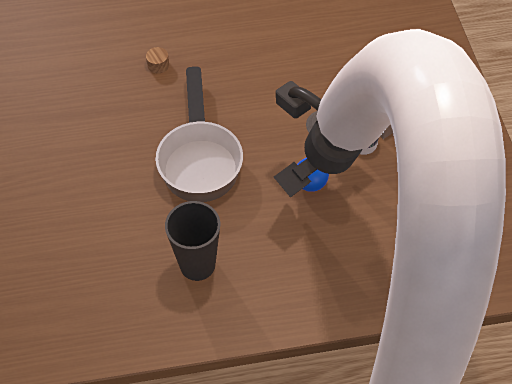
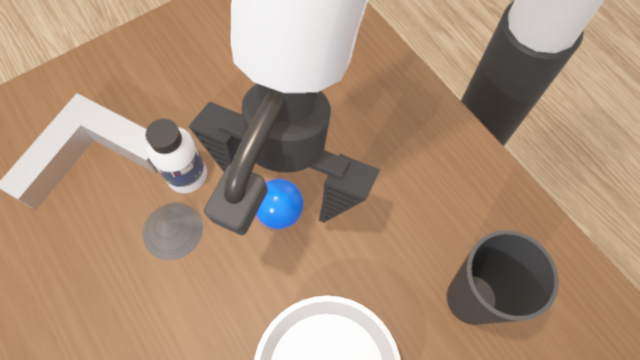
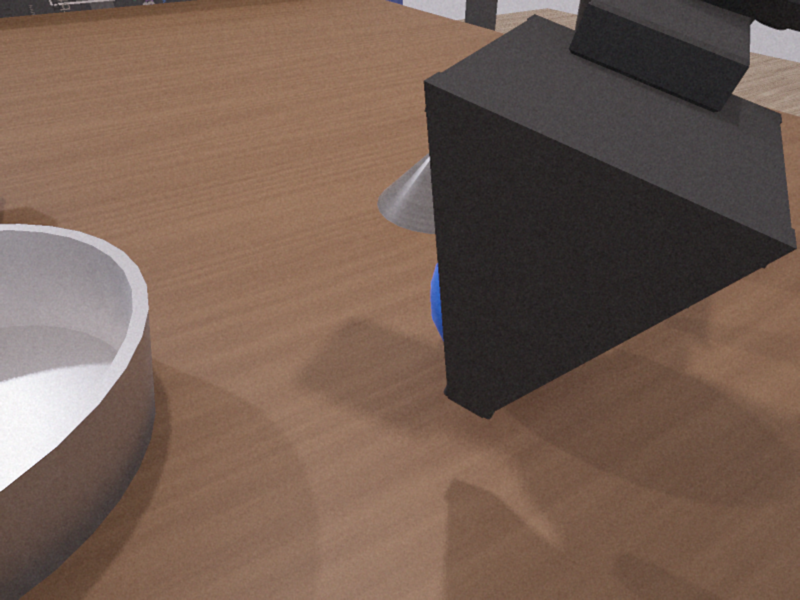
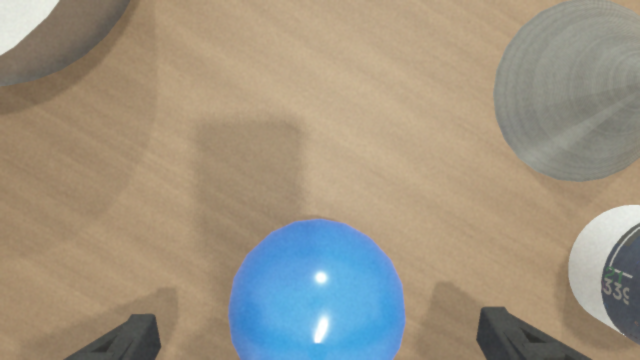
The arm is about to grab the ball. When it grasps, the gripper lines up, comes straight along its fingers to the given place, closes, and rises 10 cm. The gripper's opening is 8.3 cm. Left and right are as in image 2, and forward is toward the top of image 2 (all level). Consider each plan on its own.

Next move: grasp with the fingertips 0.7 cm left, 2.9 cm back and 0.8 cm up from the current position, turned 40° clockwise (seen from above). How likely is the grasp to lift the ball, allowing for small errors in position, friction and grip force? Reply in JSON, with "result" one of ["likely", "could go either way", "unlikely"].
{"result": "unlikely"}

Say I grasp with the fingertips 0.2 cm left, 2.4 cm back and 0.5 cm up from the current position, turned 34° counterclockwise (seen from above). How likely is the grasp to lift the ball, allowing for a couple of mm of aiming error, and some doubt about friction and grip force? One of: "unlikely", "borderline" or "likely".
unlikely

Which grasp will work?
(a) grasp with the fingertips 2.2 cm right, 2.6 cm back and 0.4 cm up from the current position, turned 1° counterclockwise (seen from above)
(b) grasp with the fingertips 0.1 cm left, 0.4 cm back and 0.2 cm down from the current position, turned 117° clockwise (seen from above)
(b)
